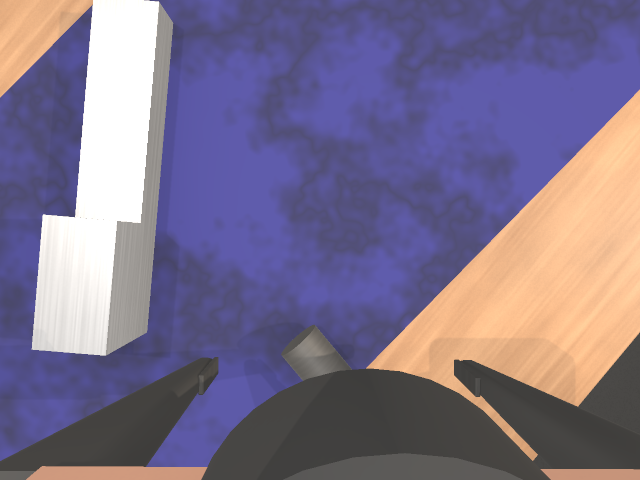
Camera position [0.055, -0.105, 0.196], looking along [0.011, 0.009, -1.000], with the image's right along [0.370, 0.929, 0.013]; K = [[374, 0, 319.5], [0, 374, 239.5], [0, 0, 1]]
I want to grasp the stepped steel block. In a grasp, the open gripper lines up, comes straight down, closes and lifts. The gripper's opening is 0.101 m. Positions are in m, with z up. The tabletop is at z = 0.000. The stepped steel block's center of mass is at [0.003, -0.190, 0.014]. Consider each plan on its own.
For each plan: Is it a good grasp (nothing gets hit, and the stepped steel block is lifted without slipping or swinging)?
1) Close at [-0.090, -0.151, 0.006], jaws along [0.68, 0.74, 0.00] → No
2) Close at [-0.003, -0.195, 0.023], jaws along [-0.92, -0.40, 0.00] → No
